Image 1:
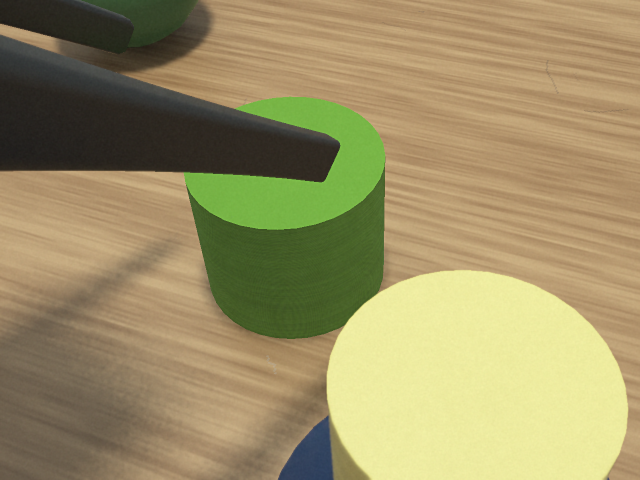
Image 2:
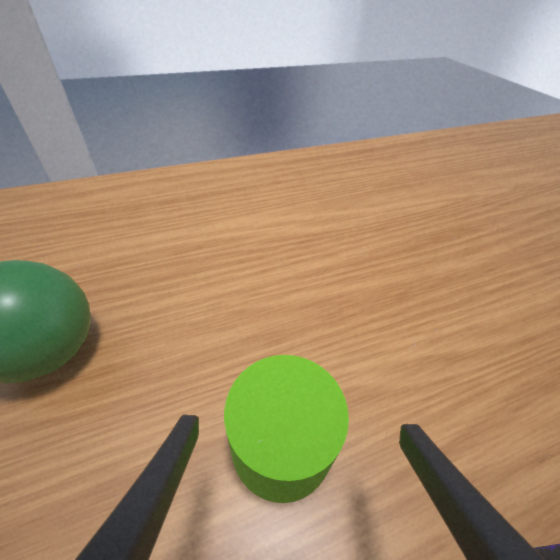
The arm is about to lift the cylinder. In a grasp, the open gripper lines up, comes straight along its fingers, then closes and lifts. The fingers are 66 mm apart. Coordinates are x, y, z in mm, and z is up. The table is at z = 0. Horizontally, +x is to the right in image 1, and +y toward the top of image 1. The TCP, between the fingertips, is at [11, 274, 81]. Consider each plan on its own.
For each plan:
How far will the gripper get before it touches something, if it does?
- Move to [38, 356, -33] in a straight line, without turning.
About 40 mm
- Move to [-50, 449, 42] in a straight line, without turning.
About 118 mm
